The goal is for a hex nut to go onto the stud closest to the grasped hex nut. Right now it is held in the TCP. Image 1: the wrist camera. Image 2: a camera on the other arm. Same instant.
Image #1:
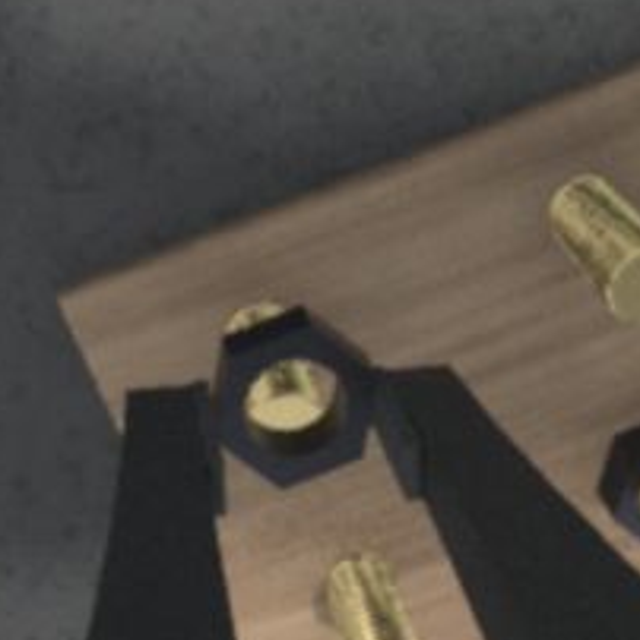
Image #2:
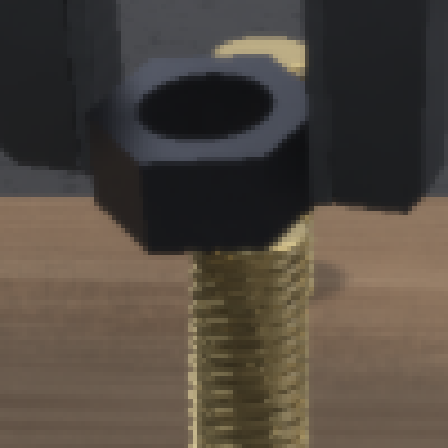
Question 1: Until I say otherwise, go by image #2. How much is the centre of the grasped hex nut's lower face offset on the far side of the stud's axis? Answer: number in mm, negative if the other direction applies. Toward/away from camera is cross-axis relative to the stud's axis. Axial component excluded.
-9.0
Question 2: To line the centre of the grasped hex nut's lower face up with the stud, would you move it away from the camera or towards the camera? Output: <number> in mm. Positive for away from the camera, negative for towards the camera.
9.0
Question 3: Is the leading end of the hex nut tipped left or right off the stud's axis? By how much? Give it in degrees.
3.3° right
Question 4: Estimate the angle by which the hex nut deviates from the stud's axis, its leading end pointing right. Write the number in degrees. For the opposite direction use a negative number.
3.3
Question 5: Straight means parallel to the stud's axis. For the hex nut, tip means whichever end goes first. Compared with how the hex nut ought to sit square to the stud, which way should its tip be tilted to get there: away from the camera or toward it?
Toward it
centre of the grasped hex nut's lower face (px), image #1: (287, 383)
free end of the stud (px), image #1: (285, 430)
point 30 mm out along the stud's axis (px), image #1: (321, 578)
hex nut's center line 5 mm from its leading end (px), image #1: (292, 398)
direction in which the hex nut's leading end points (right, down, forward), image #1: [0.01, -0.16, 0.99]
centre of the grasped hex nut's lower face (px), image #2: (212, 200)
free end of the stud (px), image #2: (249, 228)
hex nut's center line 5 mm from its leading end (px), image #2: (208, 145)
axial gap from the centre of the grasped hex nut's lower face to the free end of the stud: 6.2 mm
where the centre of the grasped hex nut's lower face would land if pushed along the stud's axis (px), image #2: (213, 272)
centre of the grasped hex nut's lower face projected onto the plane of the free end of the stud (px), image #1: (280, 358)
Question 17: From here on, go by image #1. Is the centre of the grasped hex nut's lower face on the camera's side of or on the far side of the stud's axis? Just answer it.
camera's side
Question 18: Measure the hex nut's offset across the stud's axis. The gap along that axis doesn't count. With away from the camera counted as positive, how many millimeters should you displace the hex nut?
9.3 mm
